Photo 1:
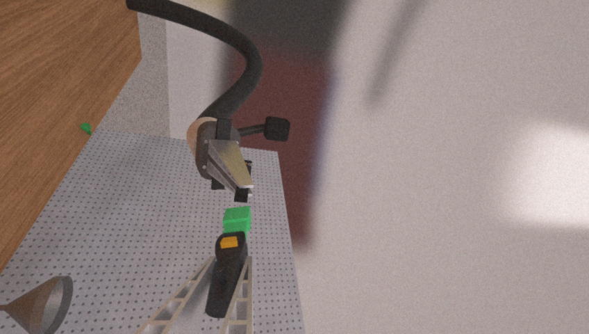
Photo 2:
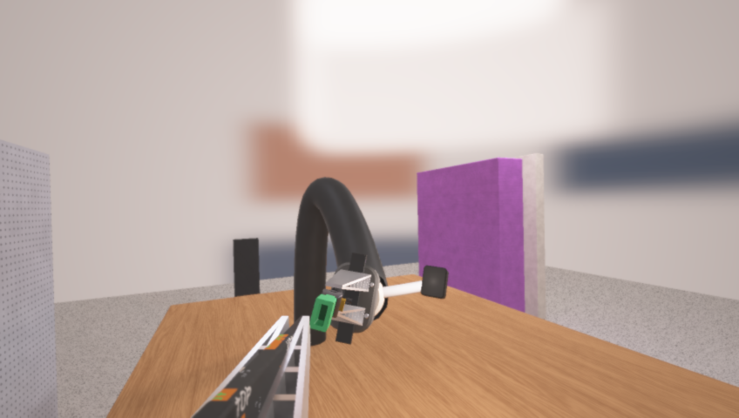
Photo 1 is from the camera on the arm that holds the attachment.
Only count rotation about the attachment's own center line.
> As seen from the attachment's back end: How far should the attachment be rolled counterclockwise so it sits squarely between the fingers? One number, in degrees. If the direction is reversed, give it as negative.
-4

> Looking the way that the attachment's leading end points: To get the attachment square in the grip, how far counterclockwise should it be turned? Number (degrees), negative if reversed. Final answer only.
-4

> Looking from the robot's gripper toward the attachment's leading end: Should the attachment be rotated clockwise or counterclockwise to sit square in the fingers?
clockwise
